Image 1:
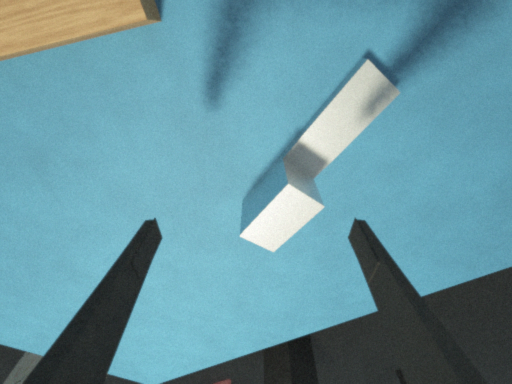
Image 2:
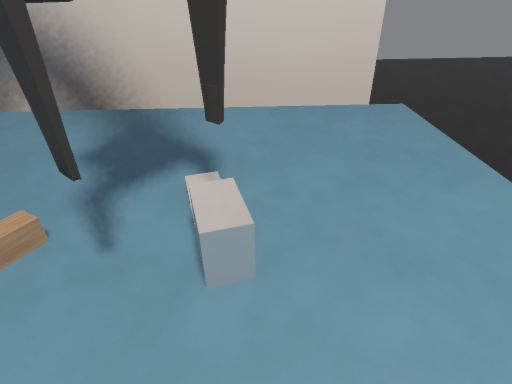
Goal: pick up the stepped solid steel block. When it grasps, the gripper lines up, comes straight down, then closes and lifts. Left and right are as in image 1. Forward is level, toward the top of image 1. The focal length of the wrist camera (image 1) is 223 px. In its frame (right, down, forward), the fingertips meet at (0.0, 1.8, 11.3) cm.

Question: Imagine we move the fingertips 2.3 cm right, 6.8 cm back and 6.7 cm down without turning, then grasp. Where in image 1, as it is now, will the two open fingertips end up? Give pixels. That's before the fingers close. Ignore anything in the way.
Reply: (227, 229) and (332, 229)

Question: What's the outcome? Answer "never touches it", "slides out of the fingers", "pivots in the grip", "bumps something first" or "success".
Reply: slides out of the fingers
